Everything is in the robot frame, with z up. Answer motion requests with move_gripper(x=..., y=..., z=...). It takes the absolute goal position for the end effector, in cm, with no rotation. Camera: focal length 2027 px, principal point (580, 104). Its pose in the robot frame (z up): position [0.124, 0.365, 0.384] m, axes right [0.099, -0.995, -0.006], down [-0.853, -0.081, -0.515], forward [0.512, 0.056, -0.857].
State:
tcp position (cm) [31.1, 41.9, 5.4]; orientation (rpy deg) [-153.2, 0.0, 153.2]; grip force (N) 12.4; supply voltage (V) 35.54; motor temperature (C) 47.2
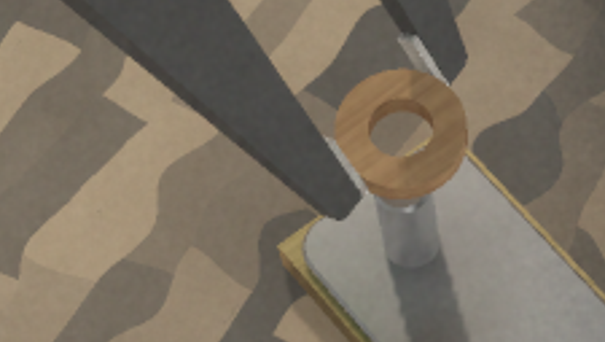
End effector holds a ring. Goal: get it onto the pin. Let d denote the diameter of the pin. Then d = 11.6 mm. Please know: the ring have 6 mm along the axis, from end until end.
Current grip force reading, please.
12.4 N

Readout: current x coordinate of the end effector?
31.1 cm

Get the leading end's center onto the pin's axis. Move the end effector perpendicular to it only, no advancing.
move_gripper(x=31.0, y=42.0, z=5.4)
